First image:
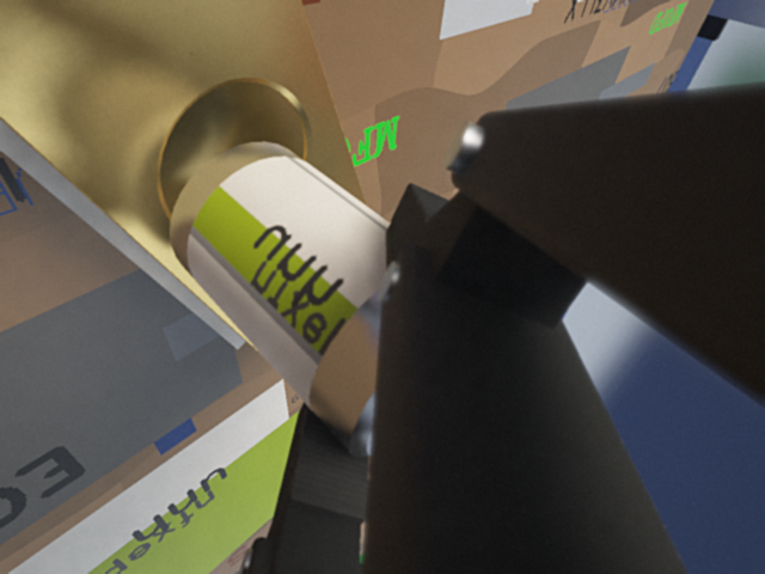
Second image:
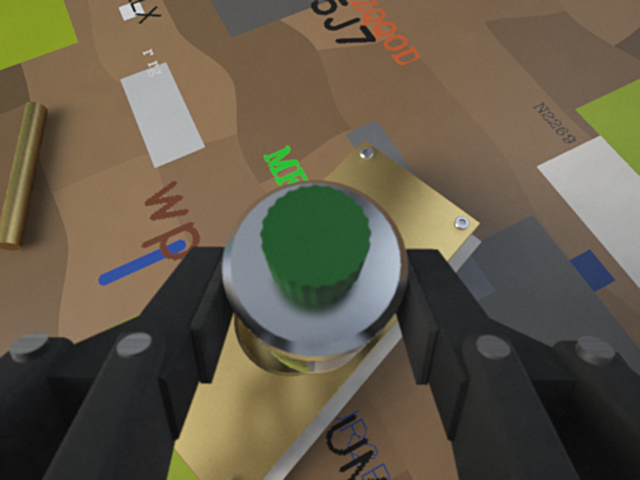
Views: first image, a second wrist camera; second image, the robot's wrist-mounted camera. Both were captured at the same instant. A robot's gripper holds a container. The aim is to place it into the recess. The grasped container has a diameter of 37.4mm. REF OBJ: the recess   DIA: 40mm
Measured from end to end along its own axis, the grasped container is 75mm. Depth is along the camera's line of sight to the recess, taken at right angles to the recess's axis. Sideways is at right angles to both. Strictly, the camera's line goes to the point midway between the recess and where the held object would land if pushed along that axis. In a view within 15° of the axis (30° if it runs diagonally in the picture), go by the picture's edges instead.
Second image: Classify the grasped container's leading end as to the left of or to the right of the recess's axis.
Right
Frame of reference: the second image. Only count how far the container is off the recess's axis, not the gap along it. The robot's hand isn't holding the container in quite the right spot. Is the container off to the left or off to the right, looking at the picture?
It's off to the right.
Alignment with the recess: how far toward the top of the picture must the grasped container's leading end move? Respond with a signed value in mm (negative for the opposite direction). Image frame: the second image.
1.9
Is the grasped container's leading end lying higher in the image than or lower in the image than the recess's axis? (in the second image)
Lower
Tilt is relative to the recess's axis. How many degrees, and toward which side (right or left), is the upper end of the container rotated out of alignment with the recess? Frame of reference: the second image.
3° to the right
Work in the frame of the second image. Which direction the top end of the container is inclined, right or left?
It is inclined to the right.
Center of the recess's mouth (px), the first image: (244, 169)
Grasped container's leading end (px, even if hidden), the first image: (242, 212)
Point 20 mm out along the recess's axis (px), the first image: (295, 206)
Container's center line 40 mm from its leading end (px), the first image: (352, 310)
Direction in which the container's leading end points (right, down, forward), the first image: [-0.69, -0.57, 0.44]
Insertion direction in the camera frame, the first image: [-0.71, -0.54, 0.46]
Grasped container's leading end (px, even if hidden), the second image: (314, 316)
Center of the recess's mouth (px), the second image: (291, 314)
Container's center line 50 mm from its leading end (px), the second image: (315, 275)
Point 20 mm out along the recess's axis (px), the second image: (285, 302)
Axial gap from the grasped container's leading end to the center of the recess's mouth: 5.7 mm
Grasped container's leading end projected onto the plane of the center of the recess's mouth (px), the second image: (315, 319)
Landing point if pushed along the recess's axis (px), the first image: (229, 201)
